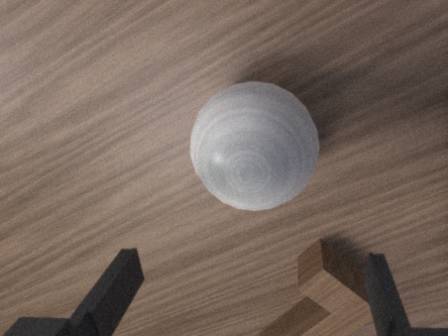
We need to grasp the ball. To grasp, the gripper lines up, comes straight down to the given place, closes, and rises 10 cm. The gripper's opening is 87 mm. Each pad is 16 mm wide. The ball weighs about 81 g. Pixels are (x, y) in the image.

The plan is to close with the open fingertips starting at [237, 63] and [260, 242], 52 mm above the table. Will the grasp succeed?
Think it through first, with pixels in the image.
Way in: clear.
The fingers overlap it by 12 mm from their tips.
They meet a corner or a slope.
That's too steep for friction to hold.
Answer: No.
